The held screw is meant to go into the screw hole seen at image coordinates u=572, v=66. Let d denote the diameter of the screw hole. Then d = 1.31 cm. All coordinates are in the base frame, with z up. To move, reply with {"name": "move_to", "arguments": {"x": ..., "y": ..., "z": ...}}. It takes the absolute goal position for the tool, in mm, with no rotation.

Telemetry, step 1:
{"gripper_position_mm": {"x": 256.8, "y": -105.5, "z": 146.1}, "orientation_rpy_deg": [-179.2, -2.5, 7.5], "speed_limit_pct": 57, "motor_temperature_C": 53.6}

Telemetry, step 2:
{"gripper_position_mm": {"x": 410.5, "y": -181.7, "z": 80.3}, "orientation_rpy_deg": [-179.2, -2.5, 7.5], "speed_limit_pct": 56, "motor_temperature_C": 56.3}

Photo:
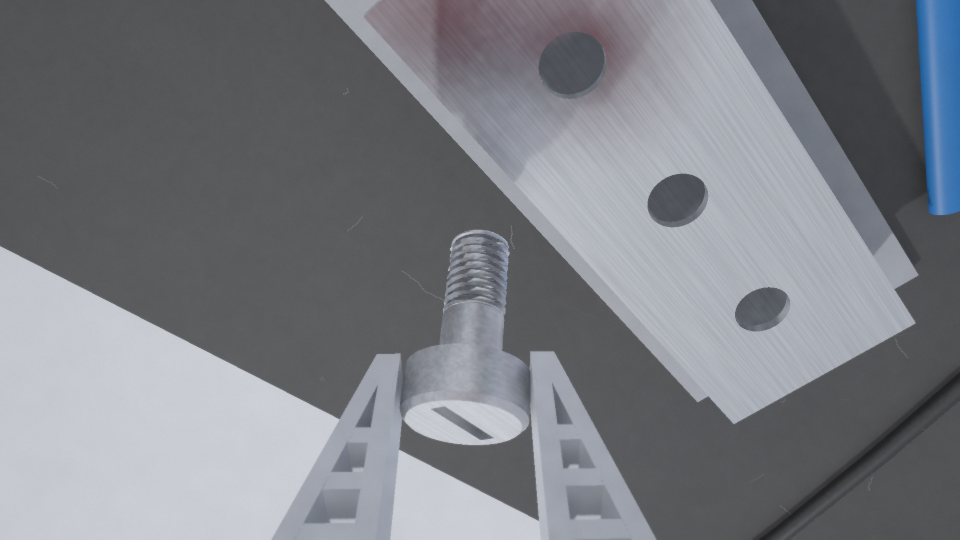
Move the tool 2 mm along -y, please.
{"name": "move_to", "arguments": {"x": 410.5, "y": -183.7, "z": 80.3}}
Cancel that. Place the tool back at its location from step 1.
{"name": "move_to", "arguments": {"x": 256.8, "y": -105.5, "z": 146.1}}
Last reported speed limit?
56%
